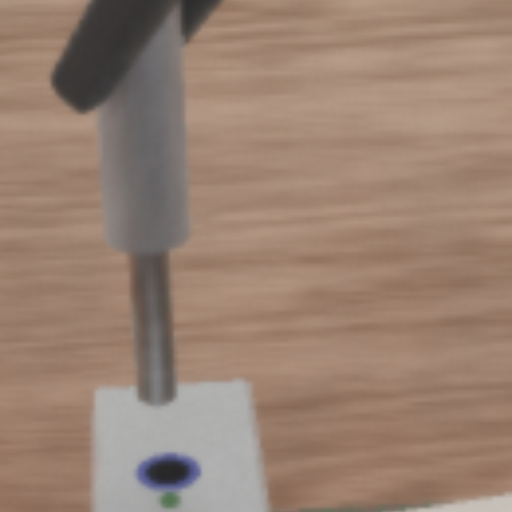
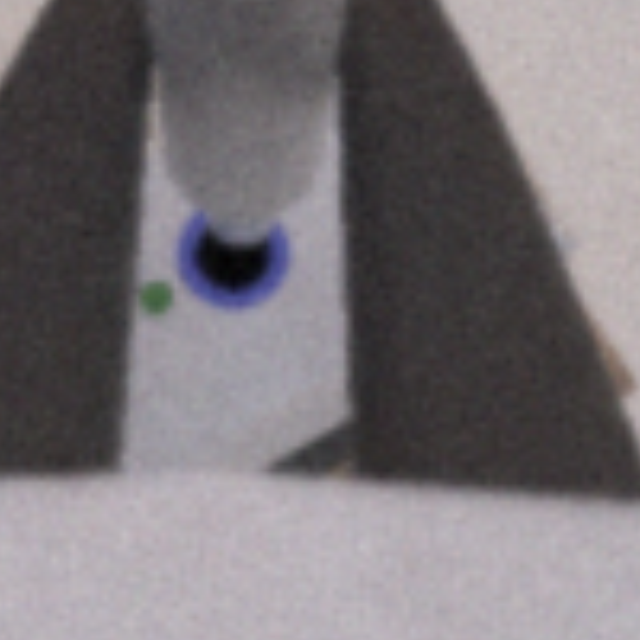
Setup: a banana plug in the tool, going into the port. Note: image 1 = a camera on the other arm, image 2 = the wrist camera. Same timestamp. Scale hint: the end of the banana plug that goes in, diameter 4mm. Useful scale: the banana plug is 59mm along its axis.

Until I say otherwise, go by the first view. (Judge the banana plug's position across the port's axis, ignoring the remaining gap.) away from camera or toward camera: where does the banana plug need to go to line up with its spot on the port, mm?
toward camera, 1 mm

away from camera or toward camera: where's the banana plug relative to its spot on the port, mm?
away from camera, 1 mm

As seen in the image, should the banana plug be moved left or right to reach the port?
Right

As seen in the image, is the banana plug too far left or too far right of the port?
Too far left
